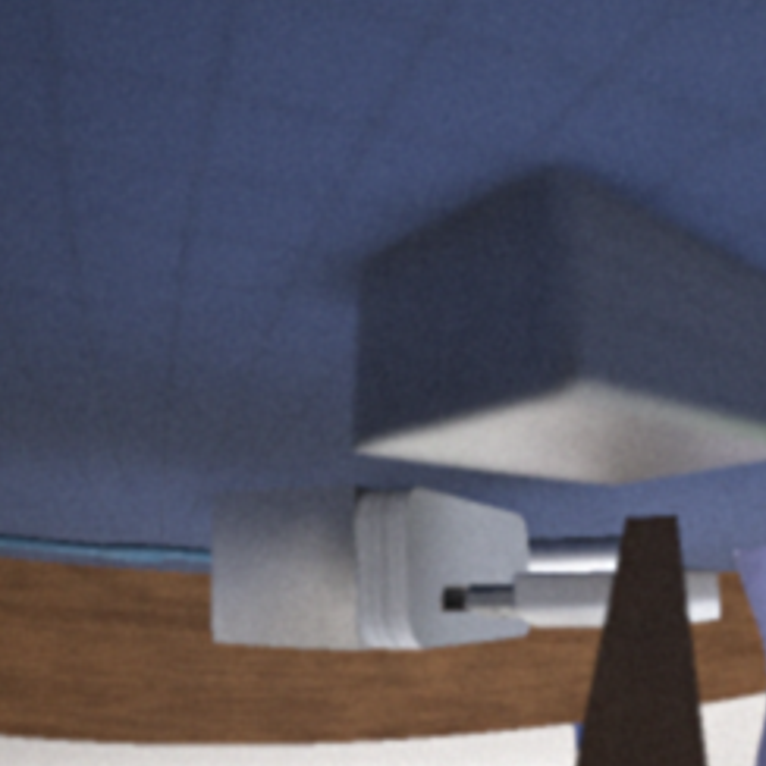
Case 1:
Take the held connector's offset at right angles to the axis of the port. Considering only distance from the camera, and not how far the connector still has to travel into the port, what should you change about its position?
Move it farther from the camera
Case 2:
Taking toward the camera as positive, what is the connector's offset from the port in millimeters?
24.2 mm
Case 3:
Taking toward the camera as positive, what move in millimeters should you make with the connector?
-24.2 mm
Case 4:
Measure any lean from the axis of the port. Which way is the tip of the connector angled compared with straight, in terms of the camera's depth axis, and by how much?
Toward the camera, 7°
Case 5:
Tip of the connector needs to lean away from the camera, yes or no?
Yes
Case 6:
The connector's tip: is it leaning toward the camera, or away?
toward
